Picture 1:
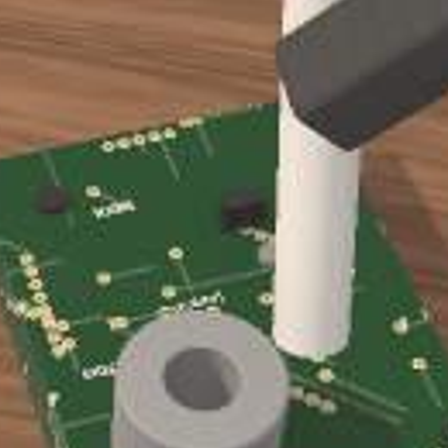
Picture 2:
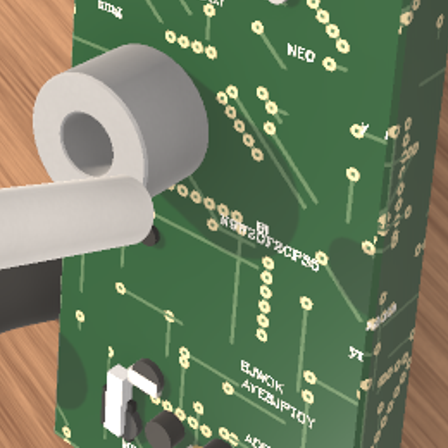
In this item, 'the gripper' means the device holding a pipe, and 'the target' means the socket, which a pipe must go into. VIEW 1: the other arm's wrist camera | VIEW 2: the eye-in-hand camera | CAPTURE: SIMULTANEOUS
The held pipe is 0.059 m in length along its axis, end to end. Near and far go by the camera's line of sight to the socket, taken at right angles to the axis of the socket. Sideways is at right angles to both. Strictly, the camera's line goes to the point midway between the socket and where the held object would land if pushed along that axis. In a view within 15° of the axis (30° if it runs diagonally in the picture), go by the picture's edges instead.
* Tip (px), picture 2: x=125, y=209
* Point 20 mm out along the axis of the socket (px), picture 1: x=216, y=274
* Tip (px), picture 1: x=310, y=335
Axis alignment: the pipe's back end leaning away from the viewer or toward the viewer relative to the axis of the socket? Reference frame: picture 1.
Away
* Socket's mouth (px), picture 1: x=203, y=377
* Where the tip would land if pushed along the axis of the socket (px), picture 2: x=155, y=191
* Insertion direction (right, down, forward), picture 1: [0.02, 0.60, 0.80]
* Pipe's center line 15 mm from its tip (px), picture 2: x=59, y=219
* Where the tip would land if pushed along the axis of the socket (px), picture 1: x=303, y=367
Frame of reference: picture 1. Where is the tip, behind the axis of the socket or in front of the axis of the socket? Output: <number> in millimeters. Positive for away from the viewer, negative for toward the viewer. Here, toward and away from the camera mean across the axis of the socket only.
4.0
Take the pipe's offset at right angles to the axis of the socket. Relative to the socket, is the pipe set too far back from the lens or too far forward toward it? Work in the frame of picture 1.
Too far back from the lens, 4.0 mm.
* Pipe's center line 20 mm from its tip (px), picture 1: x=317, y=187
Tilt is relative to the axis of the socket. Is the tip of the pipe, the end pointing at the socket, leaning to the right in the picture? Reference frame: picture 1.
Yes
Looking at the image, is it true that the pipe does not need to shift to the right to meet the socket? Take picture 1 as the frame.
Yes
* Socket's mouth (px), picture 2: x=86, y=145
